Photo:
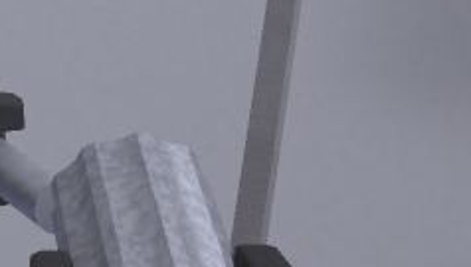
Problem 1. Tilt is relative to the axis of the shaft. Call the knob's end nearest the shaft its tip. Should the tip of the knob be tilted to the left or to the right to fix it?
The tip should be tilted to the left.
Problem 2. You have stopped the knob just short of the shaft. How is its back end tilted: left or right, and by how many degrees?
Left, 12°
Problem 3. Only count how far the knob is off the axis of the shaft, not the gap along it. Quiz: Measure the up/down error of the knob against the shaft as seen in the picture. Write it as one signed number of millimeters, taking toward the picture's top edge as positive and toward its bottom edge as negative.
+7 mm
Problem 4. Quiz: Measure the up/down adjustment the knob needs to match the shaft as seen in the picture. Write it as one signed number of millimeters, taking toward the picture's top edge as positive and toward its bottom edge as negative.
-7 mm
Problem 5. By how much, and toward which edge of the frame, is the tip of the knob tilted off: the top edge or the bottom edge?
30° toward the top edge
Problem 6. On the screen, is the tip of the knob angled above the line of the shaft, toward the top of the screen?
Yes
